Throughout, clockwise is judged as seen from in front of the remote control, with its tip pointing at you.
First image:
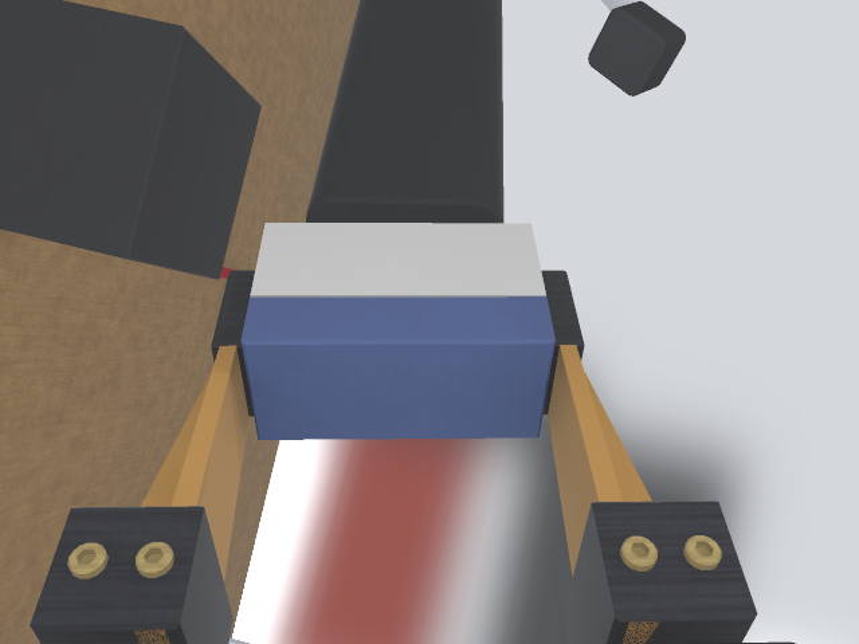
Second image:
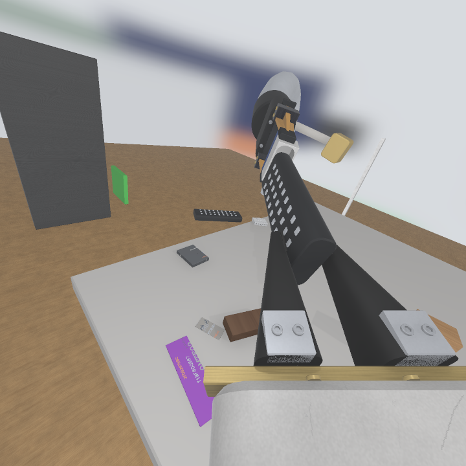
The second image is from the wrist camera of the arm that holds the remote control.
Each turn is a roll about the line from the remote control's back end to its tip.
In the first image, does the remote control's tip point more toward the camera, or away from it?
Toward
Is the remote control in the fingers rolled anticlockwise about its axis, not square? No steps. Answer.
Yes
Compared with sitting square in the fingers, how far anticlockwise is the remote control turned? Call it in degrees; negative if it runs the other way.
19
